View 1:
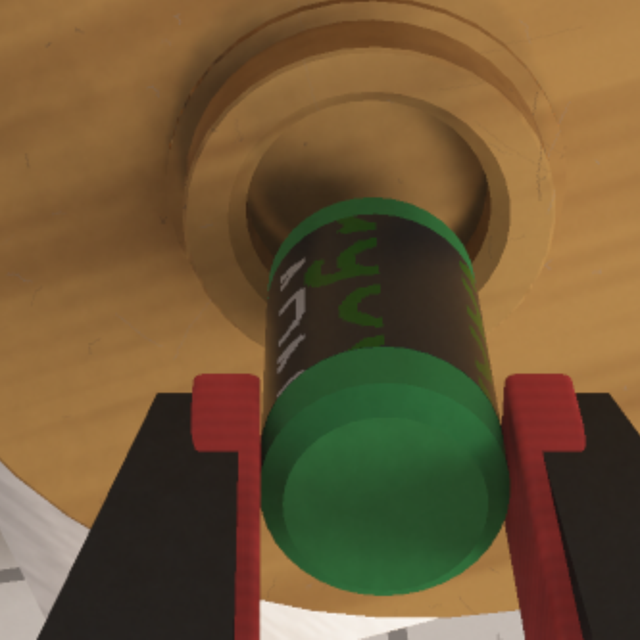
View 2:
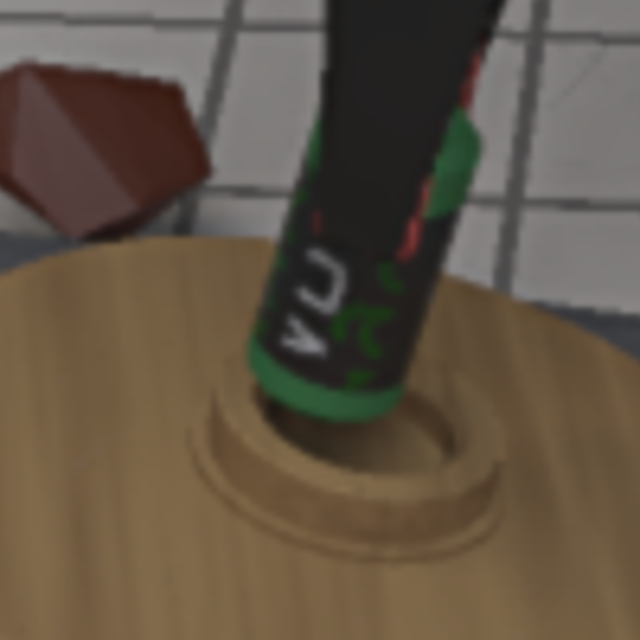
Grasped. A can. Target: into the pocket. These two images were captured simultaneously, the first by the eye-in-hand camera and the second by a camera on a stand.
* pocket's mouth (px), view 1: (369, 219)
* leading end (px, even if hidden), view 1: (370, 281)
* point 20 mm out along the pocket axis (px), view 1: (378, 324)
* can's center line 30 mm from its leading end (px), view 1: (381, 440)
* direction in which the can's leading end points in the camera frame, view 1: [0.02, -0.37, 0.93]
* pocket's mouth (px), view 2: (362, 411)
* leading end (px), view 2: (319, 384)
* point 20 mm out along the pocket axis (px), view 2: (396, 277)
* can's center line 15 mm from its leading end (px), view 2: (351, 285)
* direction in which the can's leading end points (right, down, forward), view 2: [-0.26, 0.69, 0.67]
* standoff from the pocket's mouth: 0.002 m
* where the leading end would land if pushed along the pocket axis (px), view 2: (316, 397)
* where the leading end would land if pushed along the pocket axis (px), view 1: (370, 271)
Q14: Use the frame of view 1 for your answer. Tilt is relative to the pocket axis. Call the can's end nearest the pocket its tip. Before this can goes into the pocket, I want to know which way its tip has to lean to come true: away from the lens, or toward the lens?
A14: Toward the lens
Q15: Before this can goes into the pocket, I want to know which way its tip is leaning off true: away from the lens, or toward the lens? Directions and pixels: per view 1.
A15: Away from the lens
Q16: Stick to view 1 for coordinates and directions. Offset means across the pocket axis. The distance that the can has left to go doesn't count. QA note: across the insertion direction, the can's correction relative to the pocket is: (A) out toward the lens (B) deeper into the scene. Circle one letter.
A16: A
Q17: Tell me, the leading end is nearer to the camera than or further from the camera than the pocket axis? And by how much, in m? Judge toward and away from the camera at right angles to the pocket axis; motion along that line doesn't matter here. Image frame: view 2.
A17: 0.000 m
